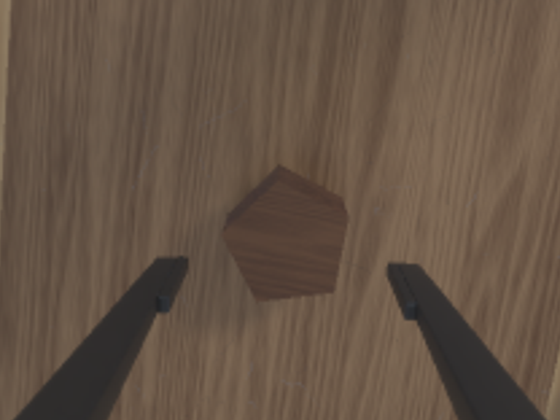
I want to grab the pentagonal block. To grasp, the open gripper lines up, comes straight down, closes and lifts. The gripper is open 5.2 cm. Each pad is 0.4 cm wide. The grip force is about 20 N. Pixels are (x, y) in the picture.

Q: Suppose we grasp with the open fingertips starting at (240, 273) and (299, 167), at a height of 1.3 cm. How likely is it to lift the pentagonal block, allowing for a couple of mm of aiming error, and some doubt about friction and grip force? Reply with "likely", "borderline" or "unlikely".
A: likely
